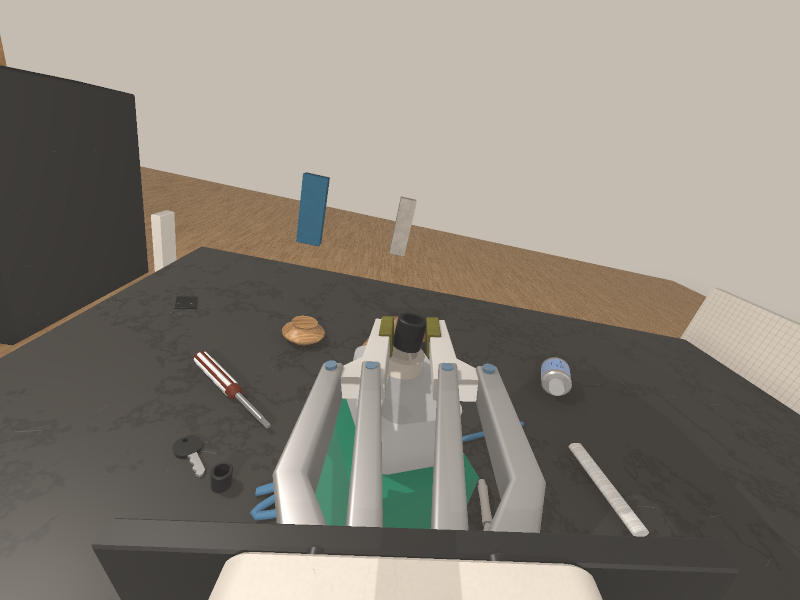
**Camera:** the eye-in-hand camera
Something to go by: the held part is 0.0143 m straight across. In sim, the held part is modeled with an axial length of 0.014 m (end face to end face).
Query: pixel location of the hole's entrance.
[402, 351]
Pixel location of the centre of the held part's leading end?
[406, 345]
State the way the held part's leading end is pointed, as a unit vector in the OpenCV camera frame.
[-0.21, 0.91, 0.35]
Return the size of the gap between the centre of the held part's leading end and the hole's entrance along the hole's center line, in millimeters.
2.9
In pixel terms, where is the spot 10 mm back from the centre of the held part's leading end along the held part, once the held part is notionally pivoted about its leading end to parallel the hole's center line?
[411, 327]
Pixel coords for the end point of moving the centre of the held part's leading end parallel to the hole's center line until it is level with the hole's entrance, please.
[405, 350]
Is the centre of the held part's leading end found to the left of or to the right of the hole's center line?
right
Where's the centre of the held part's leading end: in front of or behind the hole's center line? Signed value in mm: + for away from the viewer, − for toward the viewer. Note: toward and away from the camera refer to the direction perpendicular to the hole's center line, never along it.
1.6
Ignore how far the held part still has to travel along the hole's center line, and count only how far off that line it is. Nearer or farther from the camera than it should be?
farther
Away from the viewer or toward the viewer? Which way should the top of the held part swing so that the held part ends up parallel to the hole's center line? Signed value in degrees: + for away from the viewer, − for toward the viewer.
-3.0
